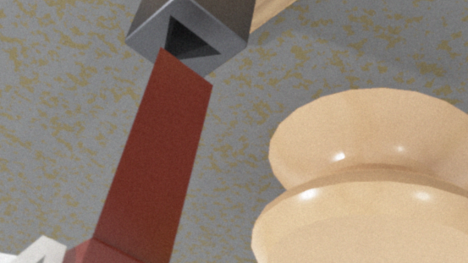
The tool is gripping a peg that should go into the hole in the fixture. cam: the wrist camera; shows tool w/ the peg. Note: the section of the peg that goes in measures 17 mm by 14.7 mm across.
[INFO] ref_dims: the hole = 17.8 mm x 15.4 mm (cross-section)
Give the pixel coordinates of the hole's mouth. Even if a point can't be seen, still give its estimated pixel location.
(184, 44)

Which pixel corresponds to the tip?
(175, 75)

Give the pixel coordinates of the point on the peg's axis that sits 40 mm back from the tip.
(132, 213)

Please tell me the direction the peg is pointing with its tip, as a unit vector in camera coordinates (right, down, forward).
[0.12, -0.71, 0.69]

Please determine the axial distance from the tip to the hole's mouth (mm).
11.7 mm

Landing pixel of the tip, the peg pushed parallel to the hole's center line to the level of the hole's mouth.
(185, 44)

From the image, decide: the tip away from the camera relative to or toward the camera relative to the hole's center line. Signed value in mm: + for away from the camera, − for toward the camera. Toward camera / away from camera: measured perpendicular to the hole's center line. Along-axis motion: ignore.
-0.1
